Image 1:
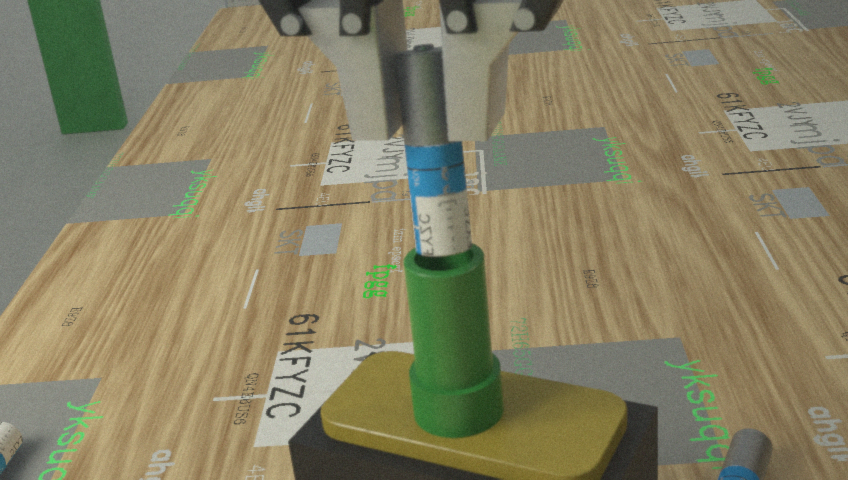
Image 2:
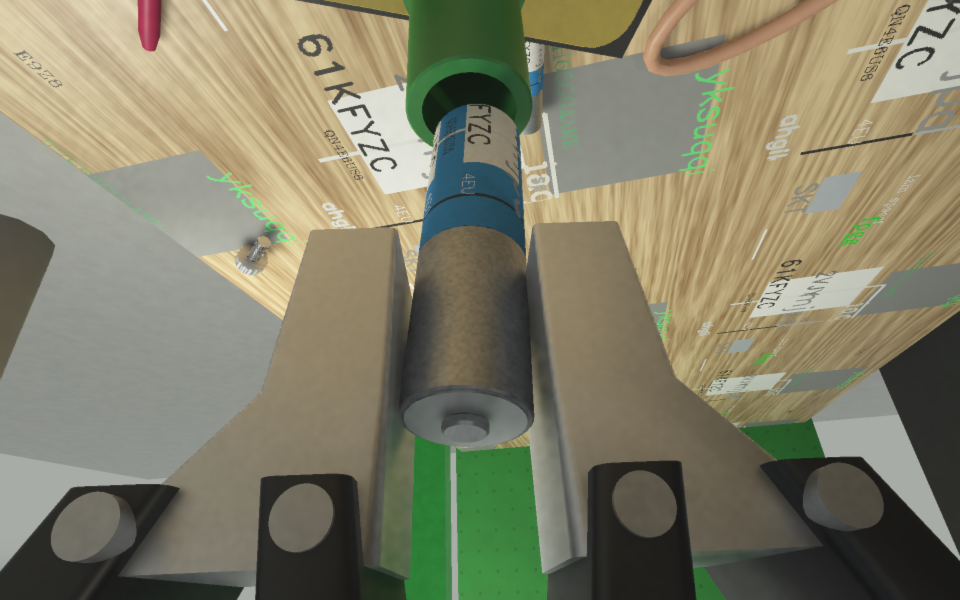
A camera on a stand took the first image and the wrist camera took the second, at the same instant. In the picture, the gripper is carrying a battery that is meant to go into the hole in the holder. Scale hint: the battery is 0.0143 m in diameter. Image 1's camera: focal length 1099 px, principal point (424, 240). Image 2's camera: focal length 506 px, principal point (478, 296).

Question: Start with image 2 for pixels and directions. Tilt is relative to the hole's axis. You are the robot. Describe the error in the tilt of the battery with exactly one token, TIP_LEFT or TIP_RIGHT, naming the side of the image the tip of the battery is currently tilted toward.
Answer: TIP_RIGHT
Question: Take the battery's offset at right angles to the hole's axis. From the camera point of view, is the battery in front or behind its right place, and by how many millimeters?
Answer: Behind, 3 mm
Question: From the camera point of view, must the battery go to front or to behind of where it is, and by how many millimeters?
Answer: To front, 3 mm
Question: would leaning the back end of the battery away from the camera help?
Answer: yes
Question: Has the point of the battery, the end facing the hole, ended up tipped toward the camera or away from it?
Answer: Away from it
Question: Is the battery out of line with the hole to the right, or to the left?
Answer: right
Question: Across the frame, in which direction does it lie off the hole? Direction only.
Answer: right
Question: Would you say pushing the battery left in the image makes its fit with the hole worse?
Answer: No
